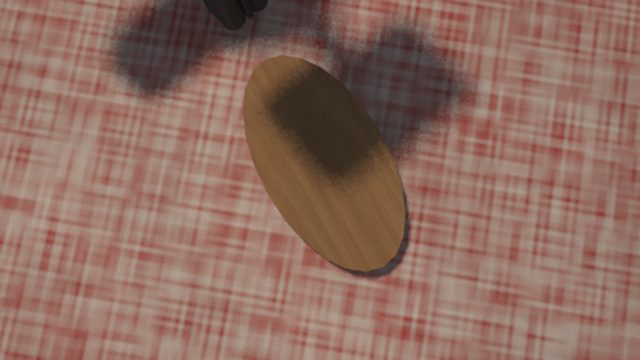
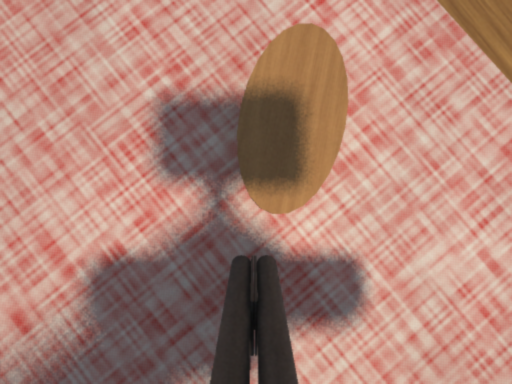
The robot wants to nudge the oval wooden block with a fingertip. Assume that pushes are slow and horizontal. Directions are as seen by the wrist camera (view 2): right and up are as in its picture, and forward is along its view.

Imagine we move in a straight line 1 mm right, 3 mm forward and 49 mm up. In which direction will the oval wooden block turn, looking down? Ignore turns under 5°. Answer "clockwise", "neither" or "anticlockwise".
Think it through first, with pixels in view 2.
The push goes from (253, 276) to (256, 176).
In view 2, it goes mostly up.
The center of mass is at (290, 122).
The push's line passes left of the center of mass.
Pushing up, left of the center of mass, turns it clockwise.
Answer: clockwise
